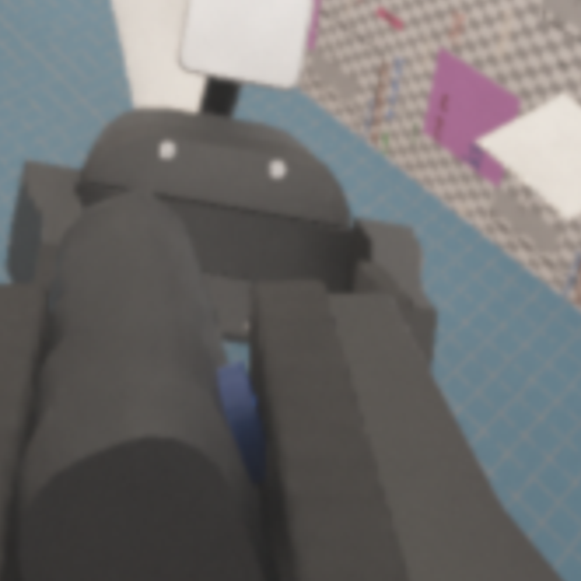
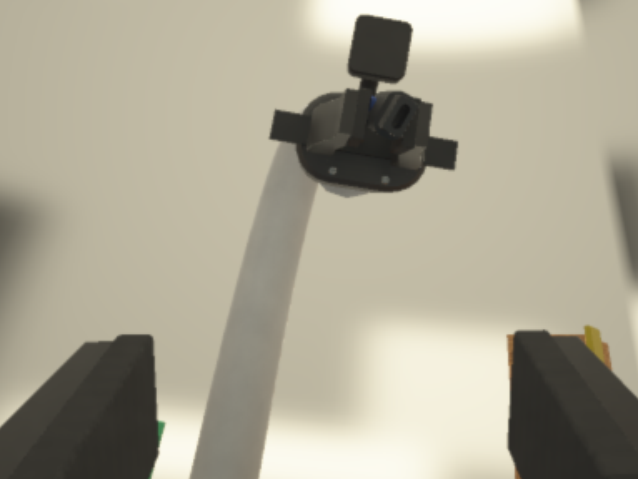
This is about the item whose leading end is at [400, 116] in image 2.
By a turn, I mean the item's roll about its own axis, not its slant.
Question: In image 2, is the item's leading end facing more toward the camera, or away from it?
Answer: toward

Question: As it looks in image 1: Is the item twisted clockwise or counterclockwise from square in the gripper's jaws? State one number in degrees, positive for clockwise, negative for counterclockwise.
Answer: -20

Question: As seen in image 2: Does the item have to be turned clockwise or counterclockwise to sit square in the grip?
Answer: counterclockwise
